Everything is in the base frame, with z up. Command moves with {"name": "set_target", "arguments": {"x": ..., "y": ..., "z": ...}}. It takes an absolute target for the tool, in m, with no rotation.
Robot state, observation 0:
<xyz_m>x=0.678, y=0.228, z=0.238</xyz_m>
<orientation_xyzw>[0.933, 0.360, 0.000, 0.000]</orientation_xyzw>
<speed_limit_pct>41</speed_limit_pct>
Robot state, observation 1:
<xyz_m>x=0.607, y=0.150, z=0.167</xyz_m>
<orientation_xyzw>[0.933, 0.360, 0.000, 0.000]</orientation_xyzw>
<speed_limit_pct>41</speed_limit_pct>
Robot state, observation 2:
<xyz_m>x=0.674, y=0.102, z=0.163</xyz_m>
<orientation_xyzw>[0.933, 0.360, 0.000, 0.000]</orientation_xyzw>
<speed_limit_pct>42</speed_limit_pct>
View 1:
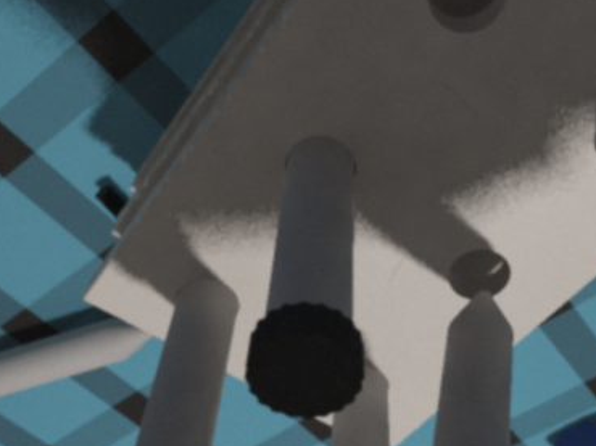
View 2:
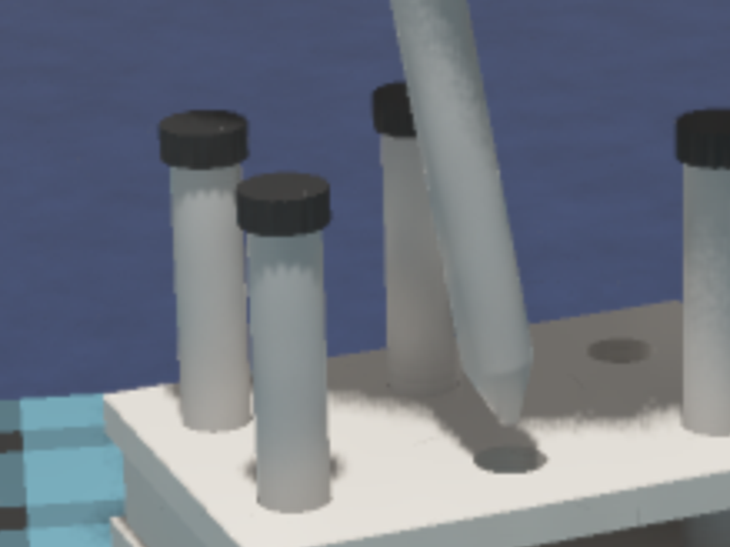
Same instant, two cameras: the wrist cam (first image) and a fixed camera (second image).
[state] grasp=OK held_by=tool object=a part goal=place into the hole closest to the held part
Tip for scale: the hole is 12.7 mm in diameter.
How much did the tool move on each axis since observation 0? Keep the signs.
x=-0.004, y=-0.126, z=-0.075
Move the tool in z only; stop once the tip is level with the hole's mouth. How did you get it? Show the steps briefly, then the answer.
Now at x=0.674, y=0.102, z=0.163
Move by x=0.000, y=0.000, z=-0.007
x: 0.674 + 0.000 = 0.674
y: 0.102 + 0.000 = 0.102
z: 0.163 - 0.007 = 0.156
=> {"name": "set_target", "arguments": {"x": 0.674, "y": 0.102, "z": 0.156}}
